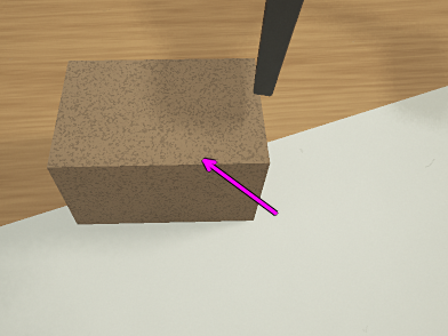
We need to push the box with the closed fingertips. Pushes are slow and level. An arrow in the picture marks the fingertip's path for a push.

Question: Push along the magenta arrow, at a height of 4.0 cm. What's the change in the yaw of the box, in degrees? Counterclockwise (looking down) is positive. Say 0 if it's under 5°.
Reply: 17
